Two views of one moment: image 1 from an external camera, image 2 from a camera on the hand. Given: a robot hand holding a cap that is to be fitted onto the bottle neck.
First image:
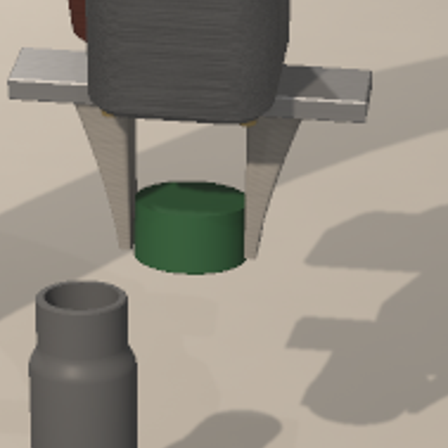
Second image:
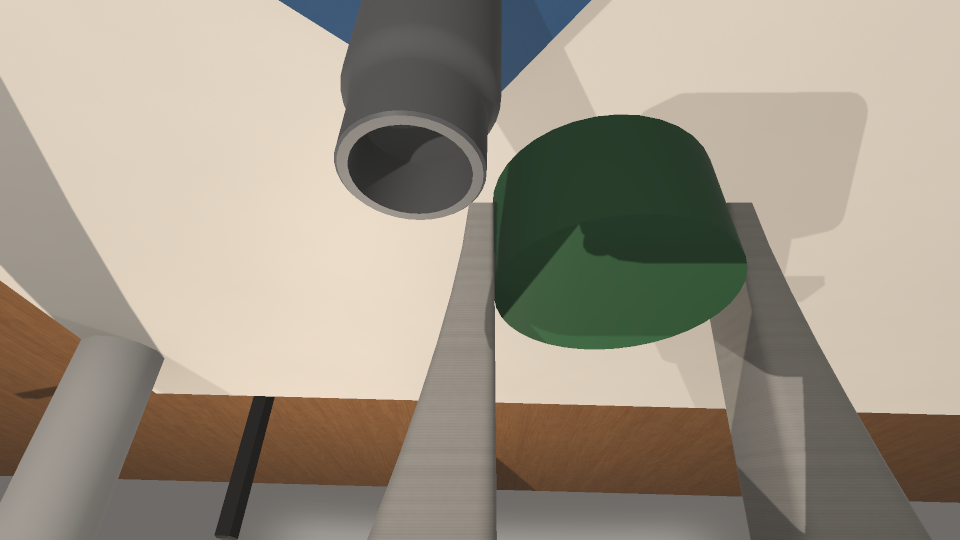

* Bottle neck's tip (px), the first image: (81, 296)
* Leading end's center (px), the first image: (190, 255)
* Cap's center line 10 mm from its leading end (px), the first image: (191, 219)
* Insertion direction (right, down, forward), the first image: [0.00, 0.87, 0.49]
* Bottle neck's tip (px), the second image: (410, 173)
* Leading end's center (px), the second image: (599, 200)
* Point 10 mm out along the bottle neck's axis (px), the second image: (404, 220)
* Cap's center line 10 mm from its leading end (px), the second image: (609, 256)
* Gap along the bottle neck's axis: 10.7 mm
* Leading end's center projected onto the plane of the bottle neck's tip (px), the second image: (592, 147)
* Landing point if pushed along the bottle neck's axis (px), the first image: (190, 293)
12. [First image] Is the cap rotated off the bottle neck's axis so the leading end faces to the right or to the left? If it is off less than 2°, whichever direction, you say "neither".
neither
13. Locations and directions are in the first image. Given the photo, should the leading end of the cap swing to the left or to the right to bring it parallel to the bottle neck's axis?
Right
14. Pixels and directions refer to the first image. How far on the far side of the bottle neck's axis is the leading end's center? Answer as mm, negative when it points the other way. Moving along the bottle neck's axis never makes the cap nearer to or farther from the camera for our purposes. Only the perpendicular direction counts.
1.6
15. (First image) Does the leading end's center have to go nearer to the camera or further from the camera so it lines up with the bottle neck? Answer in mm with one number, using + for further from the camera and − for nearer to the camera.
-1.6
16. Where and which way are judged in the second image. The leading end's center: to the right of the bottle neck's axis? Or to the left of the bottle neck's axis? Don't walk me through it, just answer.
Right
